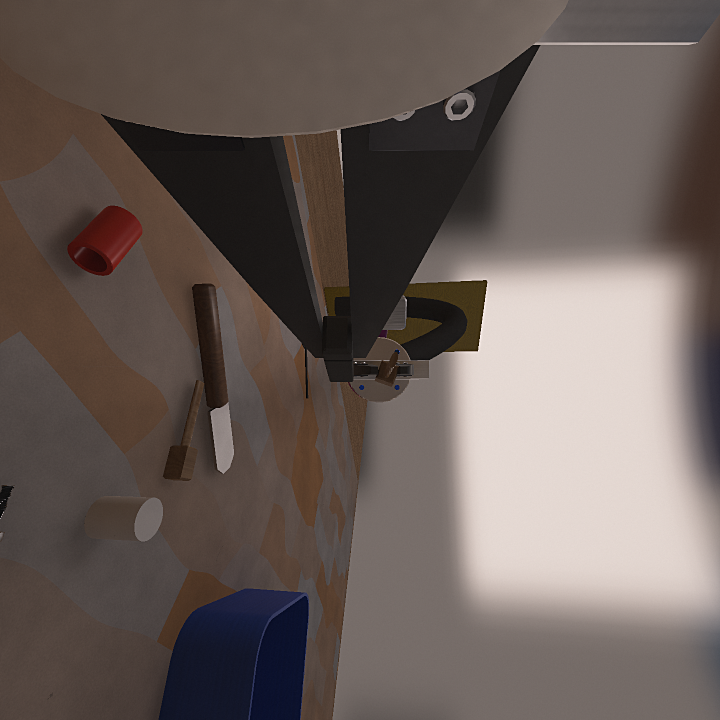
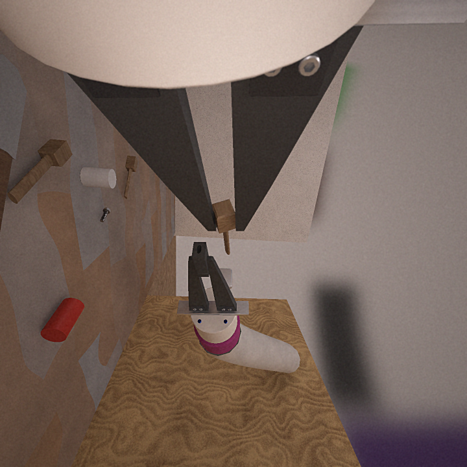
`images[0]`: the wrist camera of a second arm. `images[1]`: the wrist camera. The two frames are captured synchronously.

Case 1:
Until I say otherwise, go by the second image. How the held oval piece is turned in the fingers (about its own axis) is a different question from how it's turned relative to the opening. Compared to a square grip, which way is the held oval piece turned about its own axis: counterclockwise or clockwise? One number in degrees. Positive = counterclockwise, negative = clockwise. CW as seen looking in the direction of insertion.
20
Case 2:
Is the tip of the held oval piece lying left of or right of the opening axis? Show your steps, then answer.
Tip at x=227, y=250, opening at x=199, y=249
Gap along the axis ≈ 5.6 mm
Pushed straight in, it lands at x=227, y=254
Its miss has a component of 27.6 px right
Scale that way ≈ 1.16 px/mm
Offset = 27.6 / 1.16 = 23.8 mm
Answer: Right
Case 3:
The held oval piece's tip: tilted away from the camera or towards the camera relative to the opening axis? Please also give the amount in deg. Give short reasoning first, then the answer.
If it were straight, the held oval piece would be seen about 33° from end-on
It's seen about 24° from end-on
Its back end leans 33 - 24 = 9° towards the camera, so its tip points away from the camera
Answer: 9° away
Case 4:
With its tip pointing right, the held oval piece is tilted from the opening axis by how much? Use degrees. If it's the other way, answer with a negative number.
2
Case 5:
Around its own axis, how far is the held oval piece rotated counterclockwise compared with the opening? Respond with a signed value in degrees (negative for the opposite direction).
20
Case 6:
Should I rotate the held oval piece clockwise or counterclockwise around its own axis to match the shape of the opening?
Clockwise
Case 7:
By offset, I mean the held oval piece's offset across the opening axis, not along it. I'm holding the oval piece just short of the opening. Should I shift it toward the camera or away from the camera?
I should shift it away from the camera.
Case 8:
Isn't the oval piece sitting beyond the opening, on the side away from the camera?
No
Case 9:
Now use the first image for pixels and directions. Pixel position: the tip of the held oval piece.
x=393, y=359
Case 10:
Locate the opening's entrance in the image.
x=341, y=365
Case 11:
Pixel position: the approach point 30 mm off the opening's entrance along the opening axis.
x=344, y=383
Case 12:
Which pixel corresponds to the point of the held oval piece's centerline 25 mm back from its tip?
x=390, y=367
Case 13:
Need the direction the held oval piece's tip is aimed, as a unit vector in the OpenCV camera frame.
[-0.01, -0.17, -0.99]
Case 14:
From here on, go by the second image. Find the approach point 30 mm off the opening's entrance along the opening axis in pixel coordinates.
x=193, y=227
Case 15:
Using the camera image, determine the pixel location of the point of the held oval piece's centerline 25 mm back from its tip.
x=226, y=237
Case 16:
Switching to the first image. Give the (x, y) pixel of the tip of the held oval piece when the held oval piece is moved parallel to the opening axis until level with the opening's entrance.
x=394, y=355
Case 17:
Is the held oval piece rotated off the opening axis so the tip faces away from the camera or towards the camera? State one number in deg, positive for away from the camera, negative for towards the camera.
-10
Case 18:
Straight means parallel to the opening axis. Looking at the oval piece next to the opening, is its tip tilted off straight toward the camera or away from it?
Its tip is tilted off toward the camera.
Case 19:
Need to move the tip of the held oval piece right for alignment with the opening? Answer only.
No
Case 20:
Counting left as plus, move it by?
25.0 mm
